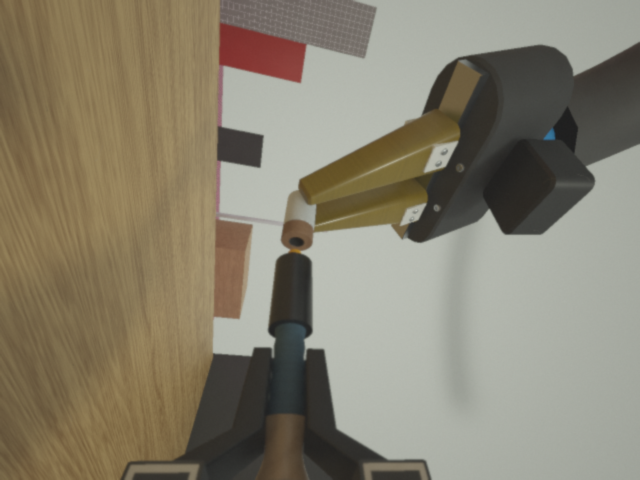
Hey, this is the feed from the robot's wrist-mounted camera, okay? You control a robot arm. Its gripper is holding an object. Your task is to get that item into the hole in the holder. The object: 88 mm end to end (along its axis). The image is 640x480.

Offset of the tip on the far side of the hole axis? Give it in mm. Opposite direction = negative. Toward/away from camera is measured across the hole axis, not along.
-2.7

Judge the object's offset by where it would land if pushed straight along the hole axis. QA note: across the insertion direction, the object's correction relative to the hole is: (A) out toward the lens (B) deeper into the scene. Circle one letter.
B

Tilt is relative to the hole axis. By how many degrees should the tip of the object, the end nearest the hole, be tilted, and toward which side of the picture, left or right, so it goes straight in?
3° to the right

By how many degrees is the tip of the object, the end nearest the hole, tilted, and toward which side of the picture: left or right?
3° to the left

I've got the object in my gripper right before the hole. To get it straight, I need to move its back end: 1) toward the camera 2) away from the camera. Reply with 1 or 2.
2

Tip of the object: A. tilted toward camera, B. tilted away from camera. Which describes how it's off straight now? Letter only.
B
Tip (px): x=294, y=253
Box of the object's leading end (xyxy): [287, 248, 301, 258]
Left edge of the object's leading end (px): x=287, y=253
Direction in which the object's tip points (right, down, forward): [-0.02, -0.71, 0.70]
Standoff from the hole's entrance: 9.7 mm
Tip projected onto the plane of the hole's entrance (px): x=296, y=238
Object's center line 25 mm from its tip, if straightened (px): x=288, y=299
